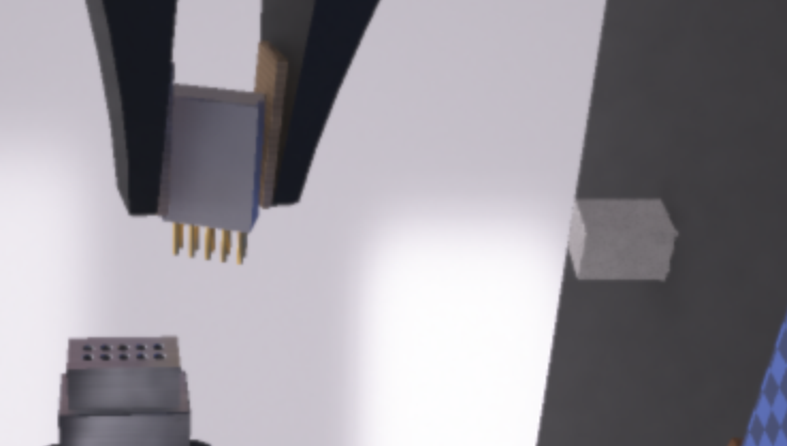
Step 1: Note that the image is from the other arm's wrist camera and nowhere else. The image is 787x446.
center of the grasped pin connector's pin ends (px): [209, 255]
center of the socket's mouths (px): [123, 352]
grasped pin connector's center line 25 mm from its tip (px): [215, 96]
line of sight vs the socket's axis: 58°
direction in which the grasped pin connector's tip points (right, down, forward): [-0.05, 0.84, 0.54]
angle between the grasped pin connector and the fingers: 4°
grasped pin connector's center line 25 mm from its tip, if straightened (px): [215, 95]
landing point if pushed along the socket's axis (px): [208, 298]
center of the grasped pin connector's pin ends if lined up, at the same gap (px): [122, 305]
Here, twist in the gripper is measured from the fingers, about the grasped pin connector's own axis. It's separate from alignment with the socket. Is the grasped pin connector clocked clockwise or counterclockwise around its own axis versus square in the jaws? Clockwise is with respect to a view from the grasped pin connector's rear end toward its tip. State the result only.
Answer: clockwise
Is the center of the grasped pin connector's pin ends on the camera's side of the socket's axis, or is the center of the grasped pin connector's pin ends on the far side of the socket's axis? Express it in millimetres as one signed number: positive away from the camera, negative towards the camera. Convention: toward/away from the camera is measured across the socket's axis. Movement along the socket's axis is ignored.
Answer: 16.6
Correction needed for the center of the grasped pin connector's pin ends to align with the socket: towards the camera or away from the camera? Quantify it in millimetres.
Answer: towards, 16.6 mm
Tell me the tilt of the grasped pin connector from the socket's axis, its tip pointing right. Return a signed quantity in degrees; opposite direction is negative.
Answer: 0
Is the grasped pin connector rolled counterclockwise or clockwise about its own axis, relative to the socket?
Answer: clockwise
